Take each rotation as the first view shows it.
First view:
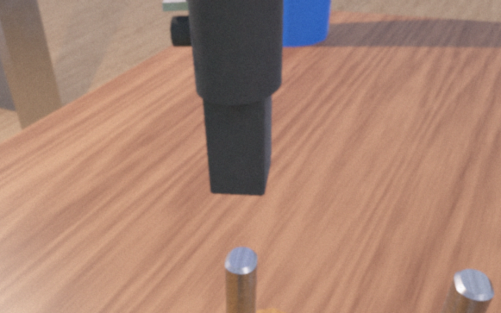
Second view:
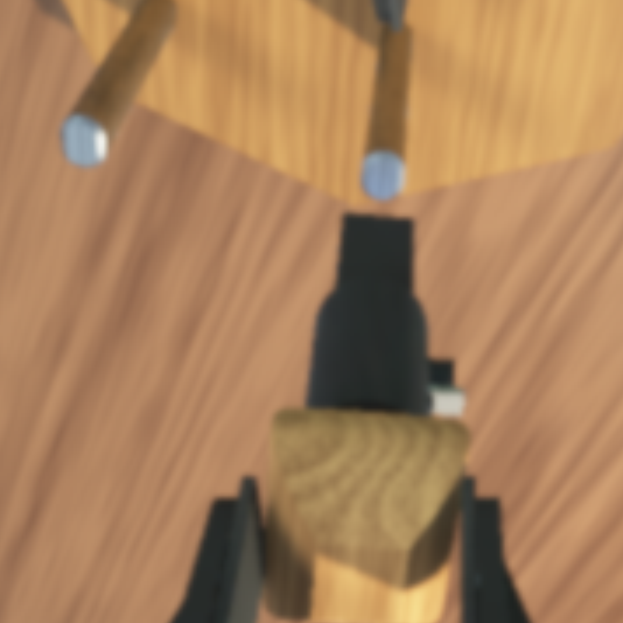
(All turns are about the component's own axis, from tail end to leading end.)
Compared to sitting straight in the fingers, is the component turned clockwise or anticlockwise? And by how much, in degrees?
Clockwise, 7°
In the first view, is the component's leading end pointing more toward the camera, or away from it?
Away
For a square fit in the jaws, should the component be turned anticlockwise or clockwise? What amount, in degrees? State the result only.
Anticlockwise, 7°
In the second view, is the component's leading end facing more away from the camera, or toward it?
Away
